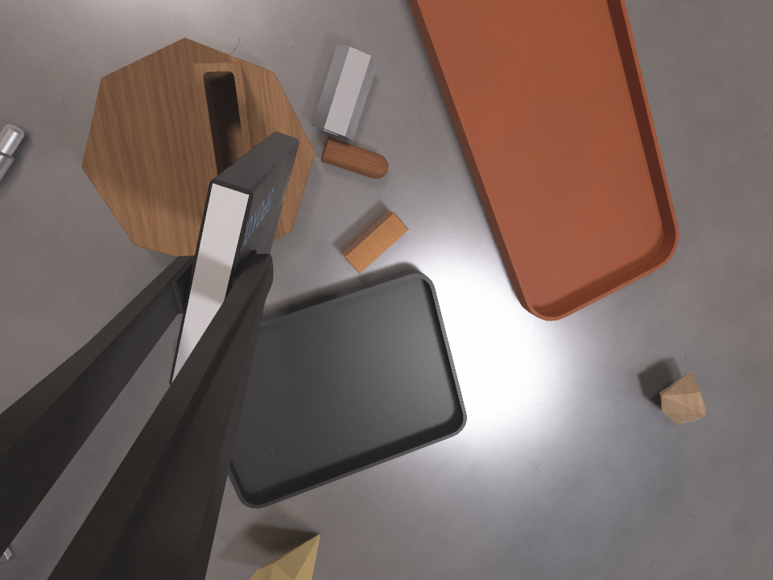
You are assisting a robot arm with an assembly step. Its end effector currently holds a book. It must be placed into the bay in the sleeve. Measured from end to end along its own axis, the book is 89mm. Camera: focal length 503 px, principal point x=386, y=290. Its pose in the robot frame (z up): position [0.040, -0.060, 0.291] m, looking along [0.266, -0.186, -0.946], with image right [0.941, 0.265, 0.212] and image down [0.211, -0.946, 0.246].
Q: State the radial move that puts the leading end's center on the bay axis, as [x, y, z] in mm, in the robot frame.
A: [-20.5, 17.6, 0.0]
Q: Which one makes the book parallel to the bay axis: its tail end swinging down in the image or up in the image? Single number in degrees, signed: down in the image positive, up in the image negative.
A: -10
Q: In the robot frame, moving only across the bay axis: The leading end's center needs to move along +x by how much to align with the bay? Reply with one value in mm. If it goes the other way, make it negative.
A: -20.5
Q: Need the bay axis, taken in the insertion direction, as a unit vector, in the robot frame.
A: [0.00, 0.00, -1.00]
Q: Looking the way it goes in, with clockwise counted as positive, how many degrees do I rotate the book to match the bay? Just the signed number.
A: -22
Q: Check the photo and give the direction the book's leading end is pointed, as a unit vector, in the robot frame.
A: [0.13, 0.22, -0.97]
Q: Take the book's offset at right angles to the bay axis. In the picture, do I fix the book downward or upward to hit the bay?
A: Fix it upward in the picture.
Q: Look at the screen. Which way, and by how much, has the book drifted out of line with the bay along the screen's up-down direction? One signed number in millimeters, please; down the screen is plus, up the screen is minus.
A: +22.5 mm
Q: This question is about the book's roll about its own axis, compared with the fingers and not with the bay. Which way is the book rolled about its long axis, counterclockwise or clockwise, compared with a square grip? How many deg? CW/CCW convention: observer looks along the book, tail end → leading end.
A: Clockwise, 20 degrees
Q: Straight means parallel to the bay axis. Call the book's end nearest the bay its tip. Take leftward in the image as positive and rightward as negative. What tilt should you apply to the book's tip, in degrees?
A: 11°
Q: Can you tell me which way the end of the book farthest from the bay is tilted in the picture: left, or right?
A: Left
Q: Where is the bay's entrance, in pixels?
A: x=229, y=155
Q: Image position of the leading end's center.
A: x=268, y=209
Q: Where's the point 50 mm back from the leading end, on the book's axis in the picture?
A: x=240, y=249
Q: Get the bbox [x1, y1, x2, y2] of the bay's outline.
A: [202, 70, 254, 233]
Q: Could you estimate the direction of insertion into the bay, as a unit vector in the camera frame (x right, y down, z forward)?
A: [-0.21, -0.25, 0.95]
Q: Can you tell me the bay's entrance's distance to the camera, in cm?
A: 23.4 cm
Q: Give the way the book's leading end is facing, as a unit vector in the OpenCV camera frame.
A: [-0.02, -0.42, 0.91]
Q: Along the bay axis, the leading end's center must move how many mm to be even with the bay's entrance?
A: Hard to tell from nearly end-on: probably 1 to 26 mm. A look from the side would help.
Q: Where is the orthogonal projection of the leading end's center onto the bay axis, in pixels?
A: x=228, y=155
